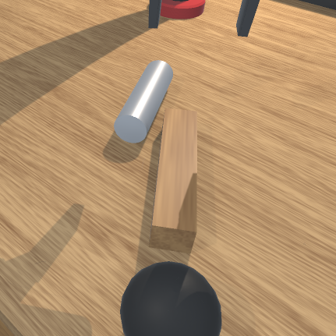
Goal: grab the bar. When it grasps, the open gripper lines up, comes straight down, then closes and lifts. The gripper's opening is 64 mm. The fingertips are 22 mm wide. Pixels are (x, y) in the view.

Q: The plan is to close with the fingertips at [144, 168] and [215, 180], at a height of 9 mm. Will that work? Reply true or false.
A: true
